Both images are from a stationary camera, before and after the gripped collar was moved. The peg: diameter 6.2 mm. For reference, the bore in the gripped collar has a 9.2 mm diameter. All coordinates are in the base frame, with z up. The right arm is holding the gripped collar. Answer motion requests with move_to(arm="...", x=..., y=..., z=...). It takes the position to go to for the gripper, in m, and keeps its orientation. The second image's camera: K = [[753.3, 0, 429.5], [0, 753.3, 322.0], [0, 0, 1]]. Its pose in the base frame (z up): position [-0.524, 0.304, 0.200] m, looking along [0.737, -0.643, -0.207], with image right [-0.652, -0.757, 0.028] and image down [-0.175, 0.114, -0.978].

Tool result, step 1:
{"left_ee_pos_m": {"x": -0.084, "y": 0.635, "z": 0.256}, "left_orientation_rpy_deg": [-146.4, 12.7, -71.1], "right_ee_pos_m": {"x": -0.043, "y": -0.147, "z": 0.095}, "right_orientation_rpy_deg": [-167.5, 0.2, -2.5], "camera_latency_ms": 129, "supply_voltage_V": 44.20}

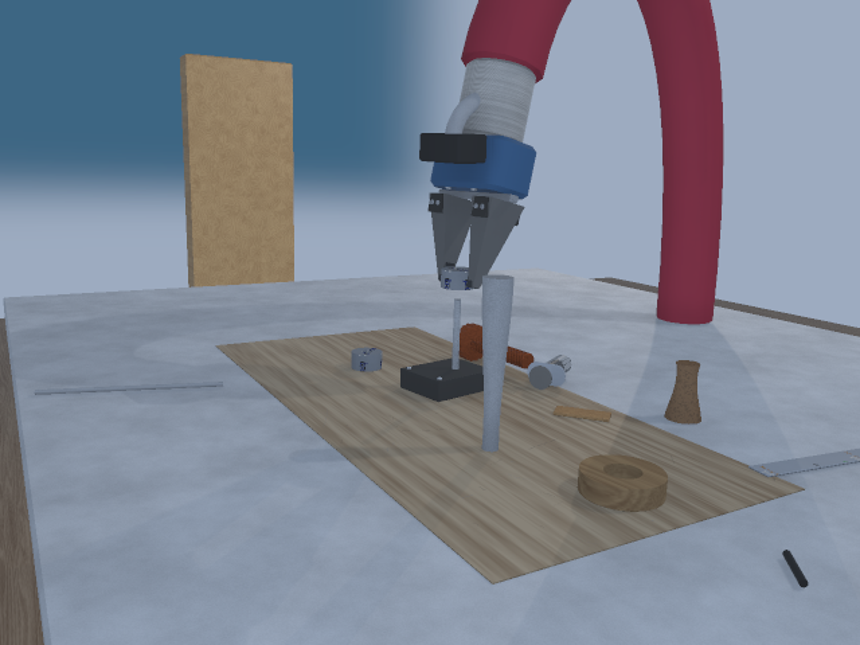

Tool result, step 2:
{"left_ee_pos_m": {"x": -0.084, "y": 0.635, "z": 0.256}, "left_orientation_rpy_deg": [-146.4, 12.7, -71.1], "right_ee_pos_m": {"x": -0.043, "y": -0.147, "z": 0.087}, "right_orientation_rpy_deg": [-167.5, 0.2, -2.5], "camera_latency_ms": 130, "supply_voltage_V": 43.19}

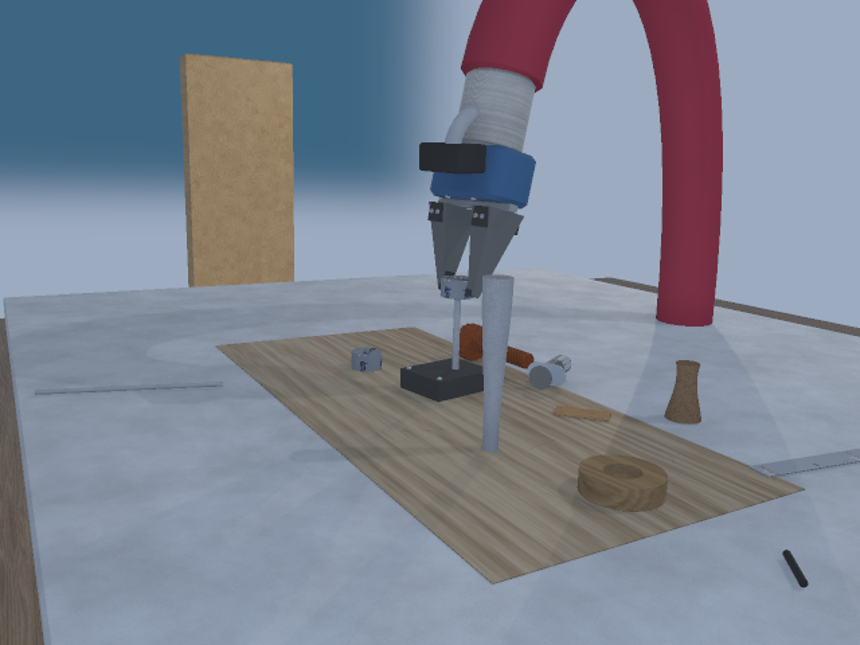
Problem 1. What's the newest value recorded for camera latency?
130 ms
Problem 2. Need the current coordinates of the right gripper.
{"x": -0.043, "y": -0.147, "z": 0.087}
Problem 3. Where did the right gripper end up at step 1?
{"x": -0.043, "y": -0.147, "z": 0.095}
